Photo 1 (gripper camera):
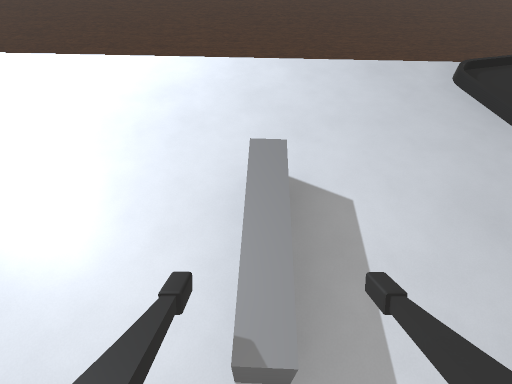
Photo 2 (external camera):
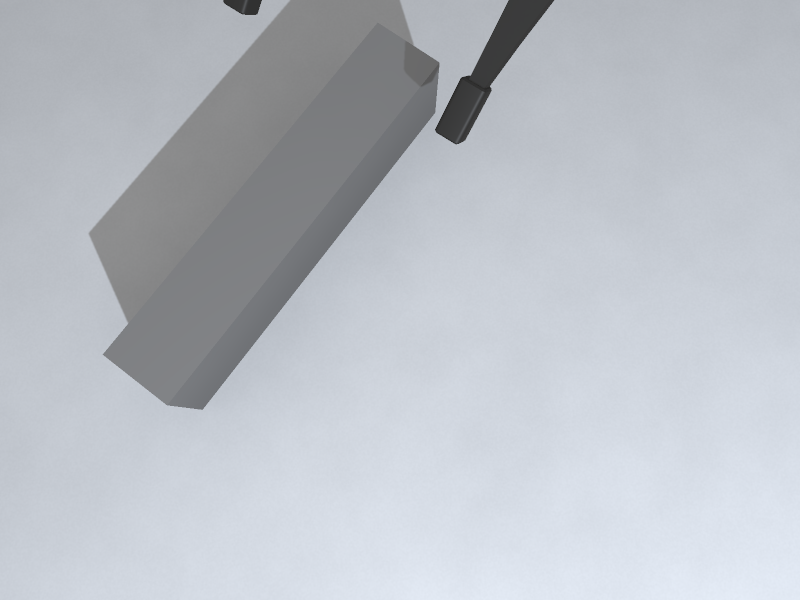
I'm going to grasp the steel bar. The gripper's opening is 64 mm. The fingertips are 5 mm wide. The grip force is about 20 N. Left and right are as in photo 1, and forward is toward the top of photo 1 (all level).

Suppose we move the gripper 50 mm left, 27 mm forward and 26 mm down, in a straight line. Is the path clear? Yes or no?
No

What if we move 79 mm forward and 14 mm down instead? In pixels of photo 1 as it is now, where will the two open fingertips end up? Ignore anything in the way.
(215, 163) and (324, 164)

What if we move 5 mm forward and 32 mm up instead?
(179, 218) and (390, 219)

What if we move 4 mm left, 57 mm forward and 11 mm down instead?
(202, 187) and (323, 188)

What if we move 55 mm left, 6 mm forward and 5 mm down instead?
(57, 271) and (220, 272)

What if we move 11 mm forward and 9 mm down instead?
(199, 267) and (352, 267)

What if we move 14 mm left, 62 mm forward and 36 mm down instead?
(193, 210) and (300, 210)

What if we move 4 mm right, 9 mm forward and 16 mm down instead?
(211, 277) and (359, 277)
